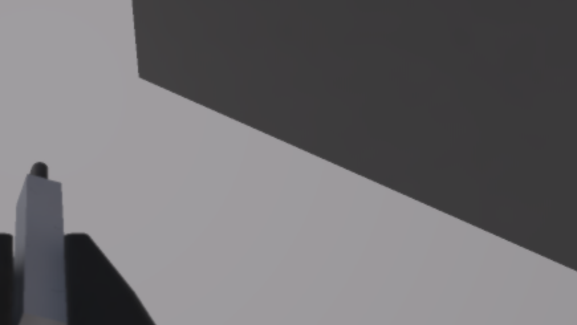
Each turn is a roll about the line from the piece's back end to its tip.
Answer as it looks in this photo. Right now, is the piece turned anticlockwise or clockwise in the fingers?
Clockwise
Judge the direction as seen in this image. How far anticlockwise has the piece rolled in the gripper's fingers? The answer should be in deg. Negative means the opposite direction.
-17
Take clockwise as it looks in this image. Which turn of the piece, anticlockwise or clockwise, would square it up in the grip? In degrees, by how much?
Anticlockwise, 17 deg
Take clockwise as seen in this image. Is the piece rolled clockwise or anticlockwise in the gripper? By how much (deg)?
Clockwise, 17 deg
